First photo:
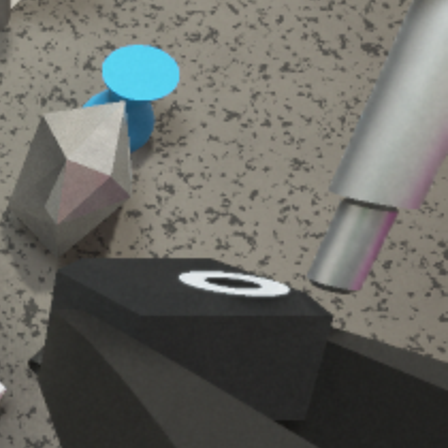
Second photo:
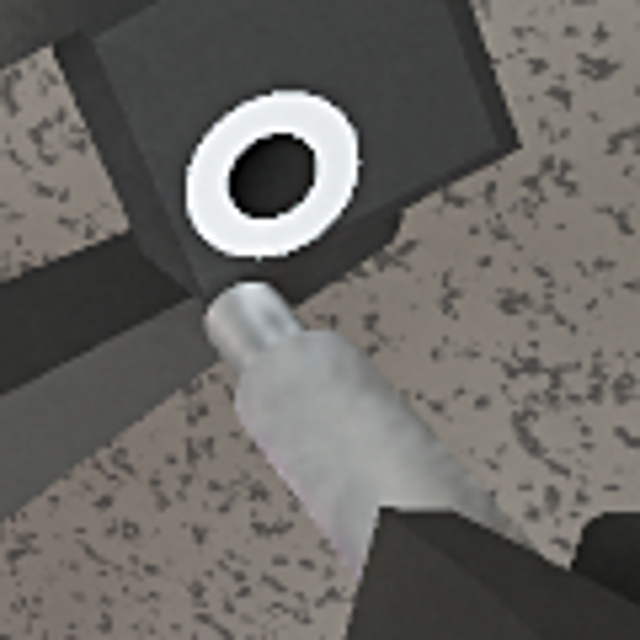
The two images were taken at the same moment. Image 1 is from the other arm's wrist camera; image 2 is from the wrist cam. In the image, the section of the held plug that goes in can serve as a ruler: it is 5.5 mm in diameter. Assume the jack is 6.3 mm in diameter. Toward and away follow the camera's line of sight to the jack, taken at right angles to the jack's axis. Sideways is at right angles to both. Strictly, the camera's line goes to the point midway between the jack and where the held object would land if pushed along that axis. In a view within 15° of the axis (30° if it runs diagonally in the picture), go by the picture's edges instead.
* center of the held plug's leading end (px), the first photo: (330, 288)
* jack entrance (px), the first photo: (232, 283)
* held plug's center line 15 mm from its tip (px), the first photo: (389, 164)
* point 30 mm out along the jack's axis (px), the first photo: (291, 29)
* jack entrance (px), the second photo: (272, 176)
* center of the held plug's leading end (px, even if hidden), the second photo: (240, 311)
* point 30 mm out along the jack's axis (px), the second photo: (493, 318)
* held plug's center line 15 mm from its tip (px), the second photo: (325, 416)
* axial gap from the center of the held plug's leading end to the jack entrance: 0.8 mm
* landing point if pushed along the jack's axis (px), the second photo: (235, 308)
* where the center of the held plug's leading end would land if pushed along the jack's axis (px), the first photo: (328, 295)

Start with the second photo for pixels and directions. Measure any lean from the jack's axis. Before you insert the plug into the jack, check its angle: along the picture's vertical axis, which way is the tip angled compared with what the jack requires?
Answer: Up

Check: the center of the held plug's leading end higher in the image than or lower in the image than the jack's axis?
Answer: lower

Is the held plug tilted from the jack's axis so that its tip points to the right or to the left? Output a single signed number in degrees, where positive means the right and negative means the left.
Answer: 0
